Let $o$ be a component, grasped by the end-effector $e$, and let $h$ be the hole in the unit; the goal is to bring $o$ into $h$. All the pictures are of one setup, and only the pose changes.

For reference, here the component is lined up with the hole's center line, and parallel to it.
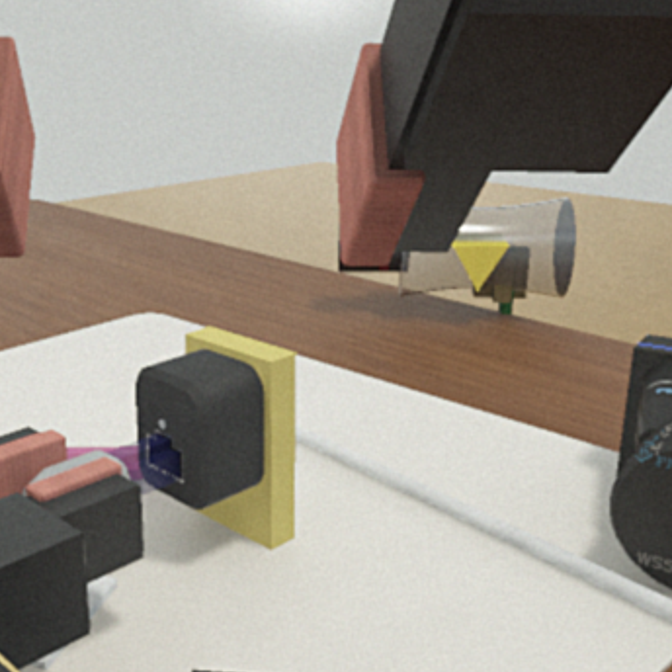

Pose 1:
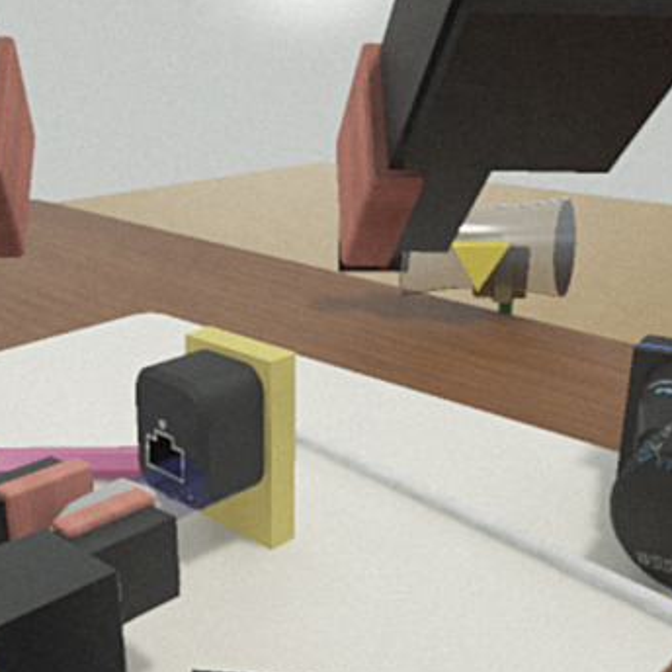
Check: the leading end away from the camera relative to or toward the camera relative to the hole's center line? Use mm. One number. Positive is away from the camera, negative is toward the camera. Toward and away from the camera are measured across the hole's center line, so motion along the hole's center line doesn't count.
-12
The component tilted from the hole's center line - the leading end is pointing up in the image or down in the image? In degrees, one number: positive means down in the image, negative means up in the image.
-4
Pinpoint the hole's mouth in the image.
[165, 458]
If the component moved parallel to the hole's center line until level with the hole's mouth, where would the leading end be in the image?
[203, 475]
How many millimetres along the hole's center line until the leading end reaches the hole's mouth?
4 mm

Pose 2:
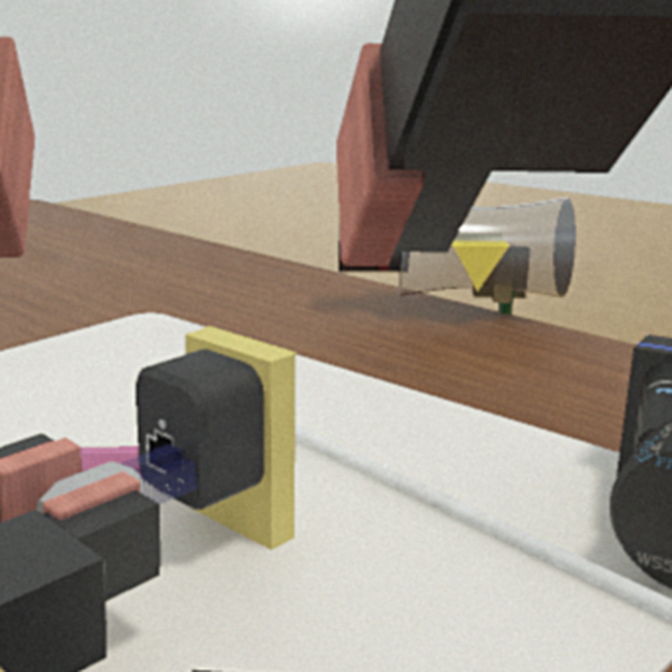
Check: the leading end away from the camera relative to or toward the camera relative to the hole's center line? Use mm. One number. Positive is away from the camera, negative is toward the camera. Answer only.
-4
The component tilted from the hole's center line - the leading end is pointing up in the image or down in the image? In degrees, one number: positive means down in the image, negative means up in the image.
0
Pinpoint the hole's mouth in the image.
[165, 458]
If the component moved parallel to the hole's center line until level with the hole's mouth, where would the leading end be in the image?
[180, 468]
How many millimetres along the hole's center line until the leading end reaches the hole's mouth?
0 mm

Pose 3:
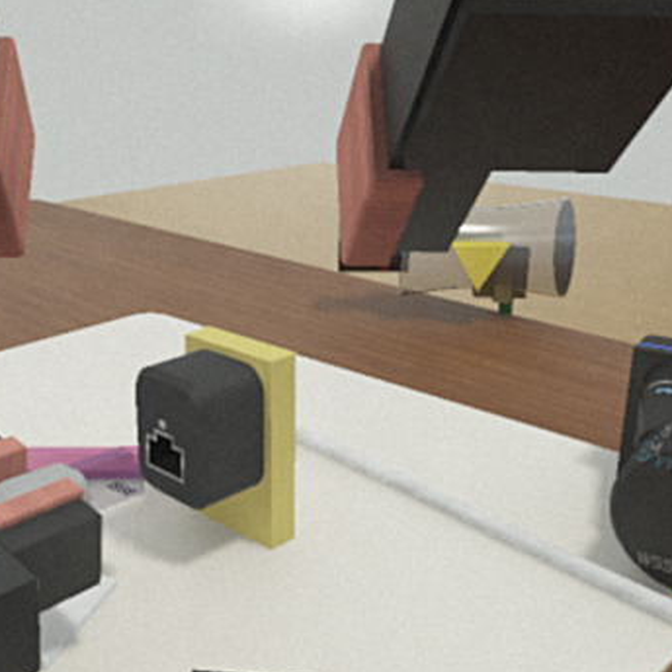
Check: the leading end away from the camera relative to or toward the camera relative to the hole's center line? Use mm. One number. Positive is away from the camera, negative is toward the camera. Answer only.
0
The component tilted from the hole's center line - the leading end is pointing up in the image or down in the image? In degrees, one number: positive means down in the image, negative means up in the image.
1
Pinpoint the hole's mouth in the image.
[165, 458]
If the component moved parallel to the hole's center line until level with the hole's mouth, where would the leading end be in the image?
[165, 458]
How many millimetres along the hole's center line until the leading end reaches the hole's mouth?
11 mm
